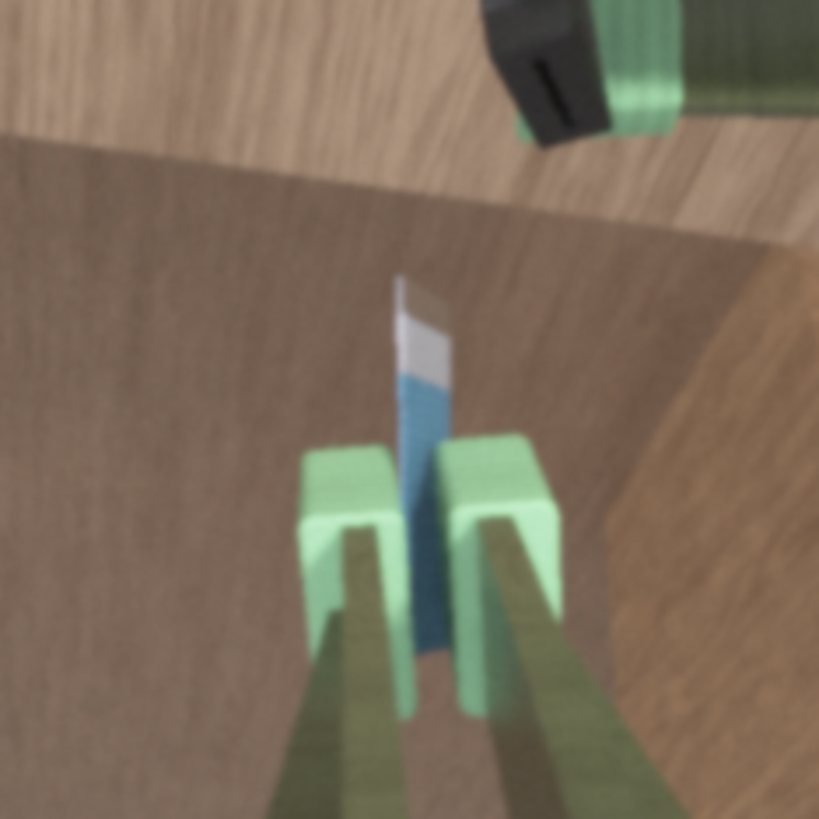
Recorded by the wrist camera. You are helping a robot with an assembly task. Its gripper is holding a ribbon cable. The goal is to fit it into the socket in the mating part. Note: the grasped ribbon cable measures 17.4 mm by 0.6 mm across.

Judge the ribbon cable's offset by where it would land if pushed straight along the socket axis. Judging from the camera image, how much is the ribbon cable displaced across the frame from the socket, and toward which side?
17 mm toward the left

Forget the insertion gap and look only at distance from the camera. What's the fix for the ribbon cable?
Move it toward the camera.

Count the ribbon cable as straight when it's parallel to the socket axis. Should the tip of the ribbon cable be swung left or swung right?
It should be swung left.

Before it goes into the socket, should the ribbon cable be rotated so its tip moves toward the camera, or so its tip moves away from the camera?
It should be rotated so its tip moves away from the camera.

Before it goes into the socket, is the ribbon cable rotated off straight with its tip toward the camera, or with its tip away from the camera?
It's rotated with its tip toward the camera.

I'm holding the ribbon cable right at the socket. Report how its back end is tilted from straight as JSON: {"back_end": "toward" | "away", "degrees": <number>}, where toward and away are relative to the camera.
{"back_end": "away", "degrees": 7.9}
